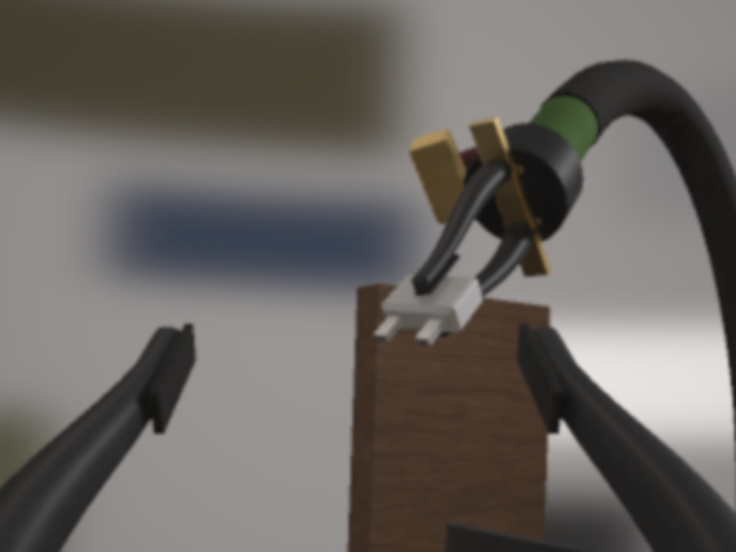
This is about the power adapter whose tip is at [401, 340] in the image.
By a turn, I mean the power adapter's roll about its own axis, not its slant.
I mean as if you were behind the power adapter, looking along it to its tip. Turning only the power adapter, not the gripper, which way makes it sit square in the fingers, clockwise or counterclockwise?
Clockwise
